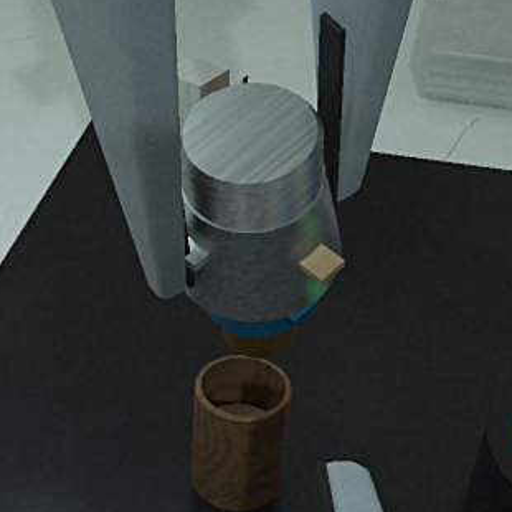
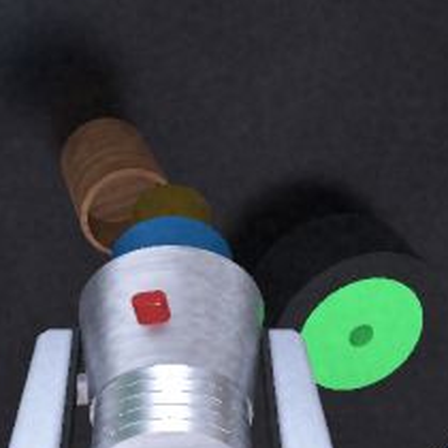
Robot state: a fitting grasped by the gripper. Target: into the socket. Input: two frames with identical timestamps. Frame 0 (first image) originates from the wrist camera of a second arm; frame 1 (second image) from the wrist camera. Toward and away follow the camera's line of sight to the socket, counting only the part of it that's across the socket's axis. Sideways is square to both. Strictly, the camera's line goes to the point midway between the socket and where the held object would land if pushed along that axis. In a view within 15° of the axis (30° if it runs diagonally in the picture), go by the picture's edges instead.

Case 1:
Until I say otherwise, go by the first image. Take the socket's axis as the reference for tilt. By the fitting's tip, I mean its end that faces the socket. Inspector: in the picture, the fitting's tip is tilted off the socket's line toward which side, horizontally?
Right
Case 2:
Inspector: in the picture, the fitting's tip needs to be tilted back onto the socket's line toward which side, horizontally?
Left
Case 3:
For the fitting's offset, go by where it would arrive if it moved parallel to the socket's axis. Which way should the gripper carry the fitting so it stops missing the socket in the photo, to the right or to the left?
It should carry it to the left.
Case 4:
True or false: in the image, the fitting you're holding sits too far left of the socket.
False
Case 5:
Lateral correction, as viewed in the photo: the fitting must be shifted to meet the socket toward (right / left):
Left
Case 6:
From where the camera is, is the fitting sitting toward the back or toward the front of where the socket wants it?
back
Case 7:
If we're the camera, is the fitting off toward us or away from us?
away from us
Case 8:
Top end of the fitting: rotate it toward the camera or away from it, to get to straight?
Away
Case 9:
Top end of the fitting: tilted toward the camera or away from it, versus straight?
Toward
